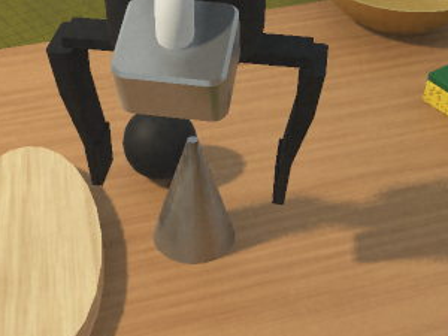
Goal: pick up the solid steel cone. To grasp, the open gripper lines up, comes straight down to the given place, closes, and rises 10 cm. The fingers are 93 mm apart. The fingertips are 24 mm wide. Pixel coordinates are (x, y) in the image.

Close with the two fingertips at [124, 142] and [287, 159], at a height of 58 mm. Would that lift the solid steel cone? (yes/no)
yes
